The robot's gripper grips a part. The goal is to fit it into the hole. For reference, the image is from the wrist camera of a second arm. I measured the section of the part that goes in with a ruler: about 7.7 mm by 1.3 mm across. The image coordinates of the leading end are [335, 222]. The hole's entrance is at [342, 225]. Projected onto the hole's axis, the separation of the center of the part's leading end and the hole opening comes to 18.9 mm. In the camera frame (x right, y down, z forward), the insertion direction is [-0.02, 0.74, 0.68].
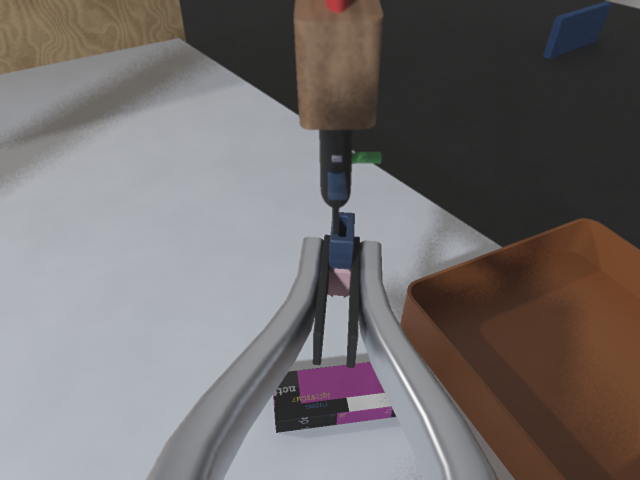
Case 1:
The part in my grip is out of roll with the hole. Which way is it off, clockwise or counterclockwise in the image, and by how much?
Counterclockwise, by 5°.
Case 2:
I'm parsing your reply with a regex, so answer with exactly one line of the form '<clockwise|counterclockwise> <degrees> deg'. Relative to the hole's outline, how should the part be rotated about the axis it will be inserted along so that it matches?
clockwise 5 deg
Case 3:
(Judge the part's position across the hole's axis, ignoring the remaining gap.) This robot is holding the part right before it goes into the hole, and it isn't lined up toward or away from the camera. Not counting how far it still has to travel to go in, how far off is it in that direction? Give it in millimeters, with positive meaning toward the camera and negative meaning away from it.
+20.9 mm
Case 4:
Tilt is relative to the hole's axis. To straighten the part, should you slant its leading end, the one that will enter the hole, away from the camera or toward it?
toward
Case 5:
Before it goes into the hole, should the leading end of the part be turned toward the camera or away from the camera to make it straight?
toward
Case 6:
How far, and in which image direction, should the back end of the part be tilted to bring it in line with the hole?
2° to the right
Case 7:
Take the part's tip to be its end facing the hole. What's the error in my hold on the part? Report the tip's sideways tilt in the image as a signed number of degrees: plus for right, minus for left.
2°
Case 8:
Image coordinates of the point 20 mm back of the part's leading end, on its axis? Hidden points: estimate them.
[335, 144]
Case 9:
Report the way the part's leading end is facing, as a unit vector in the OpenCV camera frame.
[0.02, 0.72, 0.69]
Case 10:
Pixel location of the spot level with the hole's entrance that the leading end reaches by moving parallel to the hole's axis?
[332, 280]
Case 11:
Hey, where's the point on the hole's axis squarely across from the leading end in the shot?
[346, 169]
